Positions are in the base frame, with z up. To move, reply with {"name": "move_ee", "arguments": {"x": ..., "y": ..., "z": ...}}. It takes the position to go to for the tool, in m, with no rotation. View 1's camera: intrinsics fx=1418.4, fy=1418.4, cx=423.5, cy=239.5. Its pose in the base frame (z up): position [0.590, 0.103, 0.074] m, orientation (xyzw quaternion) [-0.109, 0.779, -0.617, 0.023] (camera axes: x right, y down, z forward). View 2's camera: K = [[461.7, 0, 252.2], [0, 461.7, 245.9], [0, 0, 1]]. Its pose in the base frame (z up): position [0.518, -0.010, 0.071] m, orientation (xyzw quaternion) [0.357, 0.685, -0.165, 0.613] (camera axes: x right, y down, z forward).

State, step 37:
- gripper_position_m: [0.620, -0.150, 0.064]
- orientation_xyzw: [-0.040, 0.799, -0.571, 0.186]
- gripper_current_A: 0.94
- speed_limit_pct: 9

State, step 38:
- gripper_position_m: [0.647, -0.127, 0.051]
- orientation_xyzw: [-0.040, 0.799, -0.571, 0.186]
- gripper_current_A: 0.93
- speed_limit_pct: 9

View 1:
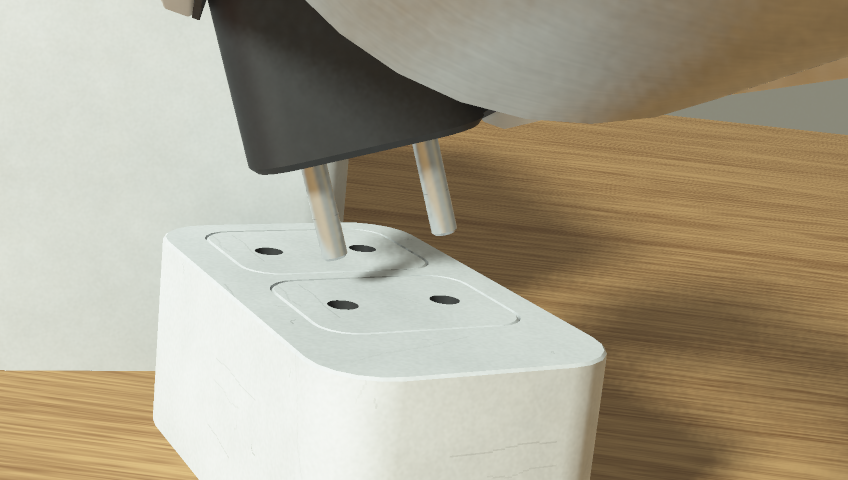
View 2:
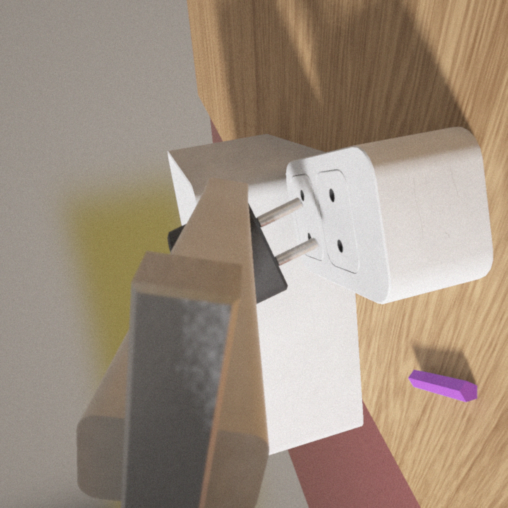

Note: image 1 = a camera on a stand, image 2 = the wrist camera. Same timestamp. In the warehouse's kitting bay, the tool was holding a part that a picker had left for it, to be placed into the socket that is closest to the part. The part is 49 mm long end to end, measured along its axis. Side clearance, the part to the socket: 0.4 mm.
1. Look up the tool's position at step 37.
[0.620, -0.150, 0.064]
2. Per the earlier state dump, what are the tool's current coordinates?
[0.647, -0.127, 0.051]
